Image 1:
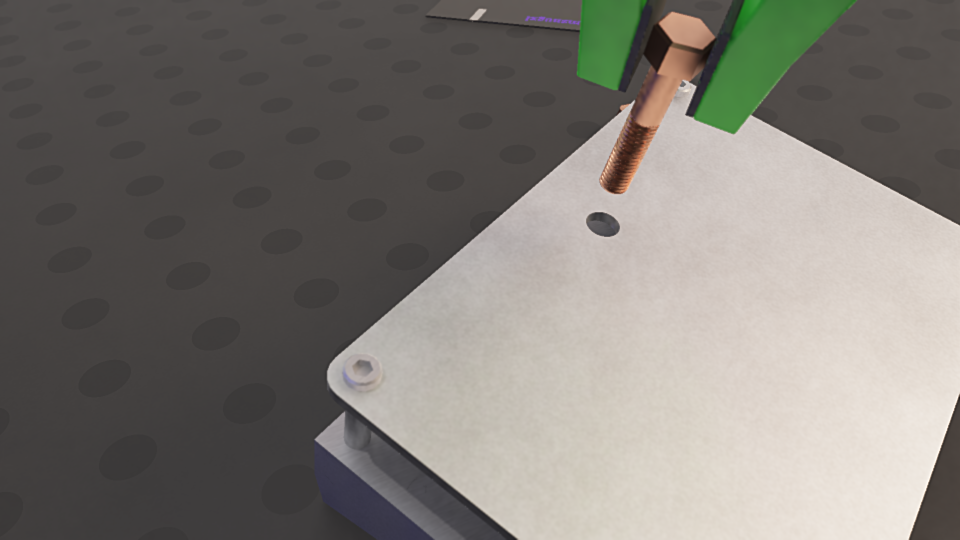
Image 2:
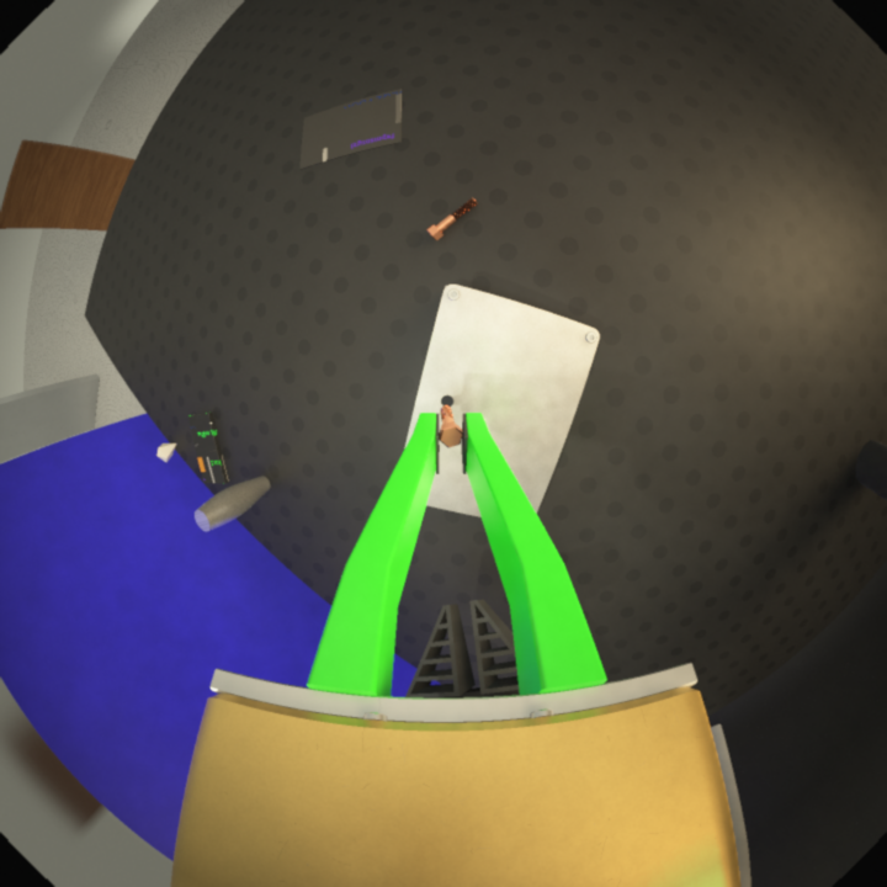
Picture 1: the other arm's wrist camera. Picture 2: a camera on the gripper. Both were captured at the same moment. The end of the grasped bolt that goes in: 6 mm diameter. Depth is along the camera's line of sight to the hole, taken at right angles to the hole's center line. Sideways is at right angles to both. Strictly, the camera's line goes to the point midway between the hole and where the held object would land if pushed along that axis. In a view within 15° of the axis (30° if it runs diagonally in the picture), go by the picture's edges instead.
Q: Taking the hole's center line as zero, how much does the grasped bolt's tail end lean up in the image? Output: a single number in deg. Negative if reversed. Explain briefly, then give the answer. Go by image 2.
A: Leading end at (445, 410)
30 mm back along its center line: (450, 431)
If it were straight, that would be at (446, 428)
The difference has a component of 3.6 px down in the image
At about 2.14 px/mm, that's 3.6 / 2.14 = 1.7 mm
Its tail end leans asin(1.7 / 30) = 3° that way, so its leading end points up in the image
Answer: -3
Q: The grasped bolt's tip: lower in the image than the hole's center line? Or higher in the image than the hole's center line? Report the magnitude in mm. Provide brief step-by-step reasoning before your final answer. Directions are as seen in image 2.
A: Leading end at (445, 410), hole at (447, 401)
Gap along the axis ≈ 12.5 mm
Pushed straight in, it lands at (445, 404)
Its miss has a component of 3.2 px down in the image
Scale that way ≈ 1.75 px/mm
Offset = 3.2 / 1.75 = 1.8 mm
Answer: lower, 1.8 mm
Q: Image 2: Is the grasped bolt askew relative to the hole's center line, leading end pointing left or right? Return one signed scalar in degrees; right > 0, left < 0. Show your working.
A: Leading end at (445, 410)
30 mm back along its center line: (450, 431)
If it were straight, that would be at (446, 428)
The difference has a component of 4.1 px right
At about 2.25 px/mm, that's 4.1 / 2.25 = 1.8 mm
Its tail end leans asin(1.8 / 30) = 3° that way, so its leading end points left
Answer: -3
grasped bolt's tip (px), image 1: (613, 184)
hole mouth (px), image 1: (602, 224)
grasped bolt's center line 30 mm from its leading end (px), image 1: (671, 62)
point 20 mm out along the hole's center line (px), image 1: (631, 151)
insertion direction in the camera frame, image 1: [-0.16, 0.66, 0.74]
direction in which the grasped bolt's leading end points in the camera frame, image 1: [-0.19, 0.59, 0.78]
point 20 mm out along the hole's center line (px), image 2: (447, 411)
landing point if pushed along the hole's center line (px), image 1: (596, 228)
